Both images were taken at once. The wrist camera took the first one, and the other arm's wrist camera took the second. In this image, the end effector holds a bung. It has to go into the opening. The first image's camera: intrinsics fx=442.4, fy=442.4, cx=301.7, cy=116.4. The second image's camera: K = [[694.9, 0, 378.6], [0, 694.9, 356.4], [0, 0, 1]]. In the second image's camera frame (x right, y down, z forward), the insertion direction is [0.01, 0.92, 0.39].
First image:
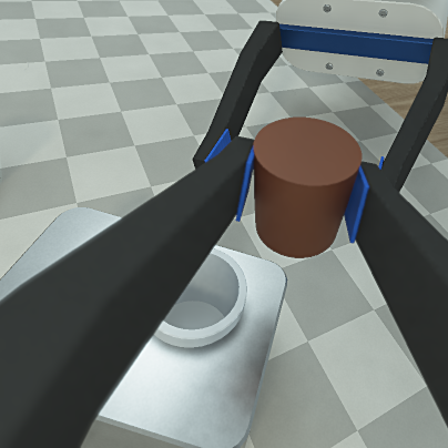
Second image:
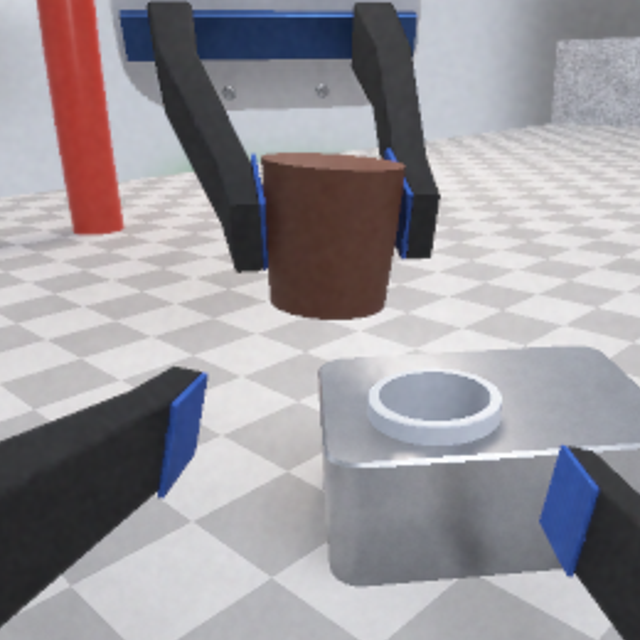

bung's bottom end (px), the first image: (296, 224)
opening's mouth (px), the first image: (195, 287)
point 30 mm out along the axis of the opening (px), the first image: (201, 230)
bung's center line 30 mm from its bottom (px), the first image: (307, 153)
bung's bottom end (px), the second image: (327, 301)
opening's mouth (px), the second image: (434, 394)
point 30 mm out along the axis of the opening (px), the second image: (436, 289)
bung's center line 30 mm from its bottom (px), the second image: (333, 171)
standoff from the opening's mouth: 31.9 mm
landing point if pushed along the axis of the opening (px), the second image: (333, 421)
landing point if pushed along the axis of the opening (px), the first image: (280, 282)

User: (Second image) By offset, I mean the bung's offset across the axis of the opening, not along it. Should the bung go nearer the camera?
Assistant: No

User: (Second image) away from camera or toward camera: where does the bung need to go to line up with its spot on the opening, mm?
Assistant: away from camera, 14.8 mm

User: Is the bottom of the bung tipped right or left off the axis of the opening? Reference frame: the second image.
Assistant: left

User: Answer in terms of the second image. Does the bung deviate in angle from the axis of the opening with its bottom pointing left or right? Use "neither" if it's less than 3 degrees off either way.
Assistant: left

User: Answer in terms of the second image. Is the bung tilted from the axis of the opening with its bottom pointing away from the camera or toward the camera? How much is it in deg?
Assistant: toward, 1 degree

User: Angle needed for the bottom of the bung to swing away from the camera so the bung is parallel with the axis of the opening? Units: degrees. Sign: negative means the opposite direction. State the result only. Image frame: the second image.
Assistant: 1

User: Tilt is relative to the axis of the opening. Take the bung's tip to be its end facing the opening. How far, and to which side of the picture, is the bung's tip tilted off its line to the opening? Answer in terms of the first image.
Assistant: 5° to the right

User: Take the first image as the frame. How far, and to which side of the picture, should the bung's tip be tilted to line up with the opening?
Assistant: 5° to the left
